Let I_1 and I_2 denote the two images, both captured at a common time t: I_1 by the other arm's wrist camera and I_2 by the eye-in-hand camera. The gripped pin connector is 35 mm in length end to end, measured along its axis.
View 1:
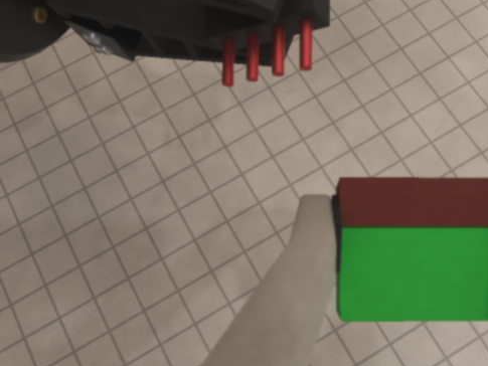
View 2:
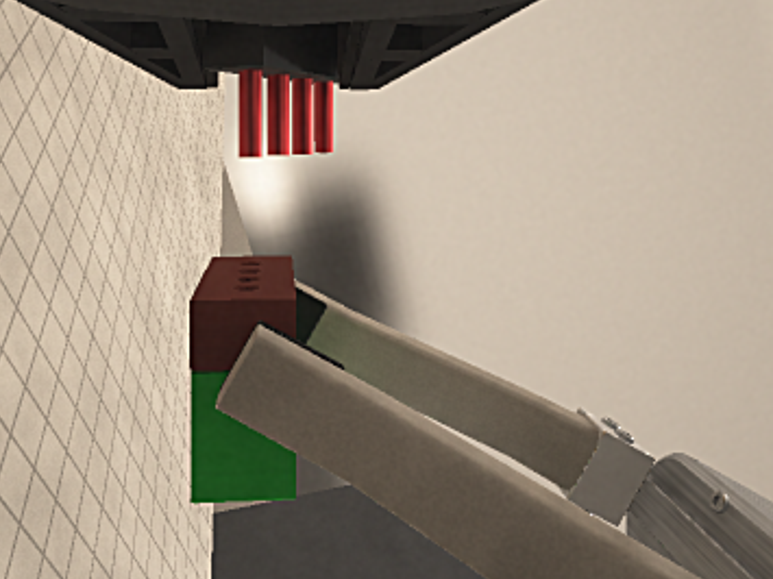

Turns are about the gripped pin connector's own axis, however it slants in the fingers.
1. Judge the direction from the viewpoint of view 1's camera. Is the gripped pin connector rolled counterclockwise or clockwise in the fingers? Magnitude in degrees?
27.8° counterclockwise

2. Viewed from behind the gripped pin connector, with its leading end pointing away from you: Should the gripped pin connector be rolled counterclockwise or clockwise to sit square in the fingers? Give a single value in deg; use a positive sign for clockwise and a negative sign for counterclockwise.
-27.8
